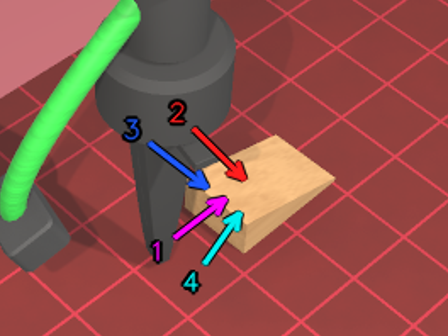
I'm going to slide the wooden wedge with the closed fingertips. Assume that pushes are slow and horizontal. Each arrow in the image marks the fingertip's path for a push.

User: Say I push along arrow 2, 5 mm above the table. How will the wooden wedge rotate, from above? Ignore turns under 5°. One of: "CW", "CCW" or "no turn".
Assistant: CW
